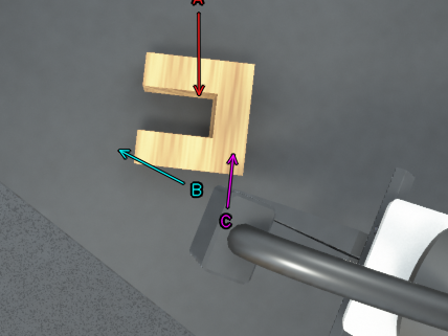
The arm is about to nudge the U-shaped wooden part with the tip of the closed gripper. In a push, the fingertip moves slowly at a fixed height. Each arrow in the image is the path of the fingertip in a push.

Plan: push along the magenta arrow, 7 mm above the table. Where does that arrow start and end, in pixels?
From [227, 207] to [233, 155]

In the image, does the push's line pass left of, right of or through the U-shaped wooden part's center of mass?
Right of it

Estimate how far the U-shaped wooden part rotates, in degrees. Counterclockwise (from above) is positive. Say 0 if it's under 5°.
13
